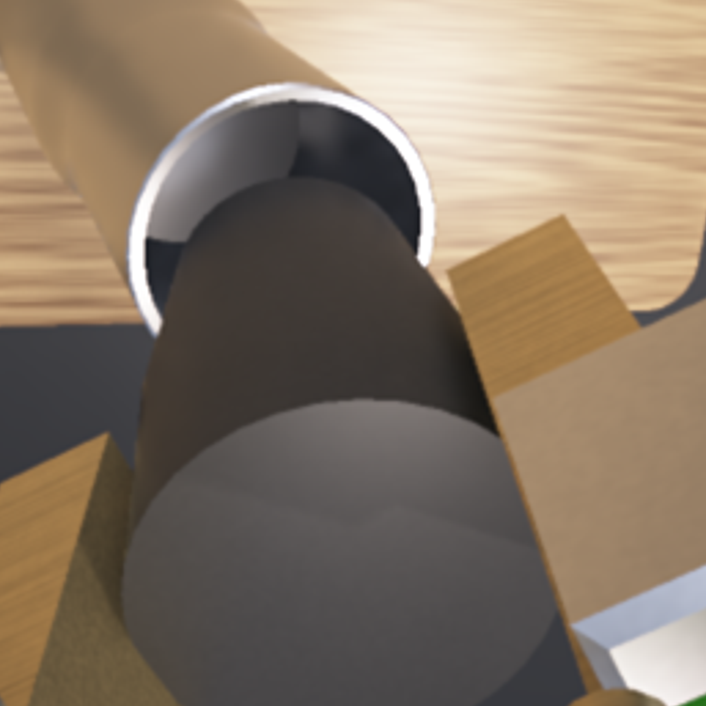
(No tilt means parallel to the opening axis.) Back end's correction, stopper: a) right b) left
a
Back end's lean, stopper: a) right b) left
b
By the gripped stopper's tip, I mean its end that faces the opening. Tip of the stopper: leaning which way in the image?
Right
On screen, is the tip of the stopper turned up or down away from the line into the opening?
up
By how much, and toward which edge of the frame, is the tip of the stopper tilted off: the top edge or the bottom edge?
8° toward the top edge
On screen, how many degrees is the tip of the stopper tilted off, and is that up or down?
8°, up
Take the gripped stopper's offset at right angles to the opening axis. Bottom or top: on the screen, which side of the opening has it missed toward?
bottom
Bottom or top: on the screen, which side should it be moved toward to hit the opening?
top
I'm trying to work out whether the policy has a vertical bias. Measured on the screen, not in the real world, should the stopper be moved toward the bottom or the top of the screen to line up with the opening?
Top
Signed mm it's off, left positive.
0.9 mm
